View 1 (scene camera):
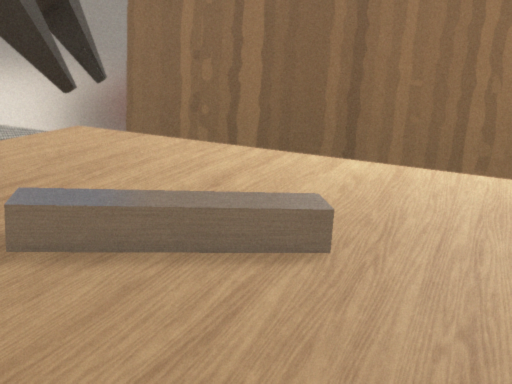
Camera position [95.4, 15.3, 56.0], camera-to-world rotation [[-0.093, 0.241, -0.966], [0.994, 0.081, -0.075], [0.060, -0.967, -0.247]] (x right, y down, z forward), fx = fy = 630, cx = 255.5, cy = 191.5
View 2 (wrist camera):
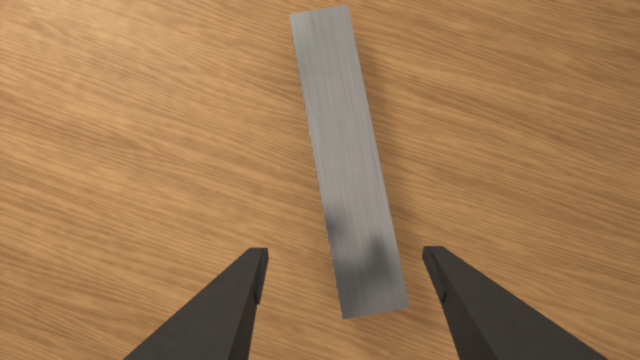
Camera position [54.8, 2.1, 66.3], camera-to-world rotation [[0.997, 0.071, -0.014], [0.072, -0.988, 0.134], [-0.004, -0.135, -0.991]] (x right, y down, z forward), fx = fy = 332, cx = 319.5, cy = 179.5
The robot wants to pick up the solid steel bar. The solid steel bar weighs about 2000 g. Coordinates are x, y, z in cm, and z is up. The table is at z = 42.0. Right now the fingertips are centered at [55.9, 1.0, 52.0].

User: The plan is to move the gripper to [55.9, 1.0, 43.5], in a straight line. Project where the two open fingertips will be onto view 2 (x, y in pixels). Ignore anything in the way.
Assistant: [288, 242] and [384, 241]

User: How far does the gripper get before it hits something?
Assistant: About 6.8 cm

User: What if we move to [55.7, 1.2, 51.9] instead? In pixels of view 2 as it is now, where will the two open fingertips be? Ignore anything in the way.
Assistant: [264, 248] and [417, 246]

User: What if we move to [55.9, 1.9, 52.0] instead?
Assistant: [270, 232] and [422, 231]
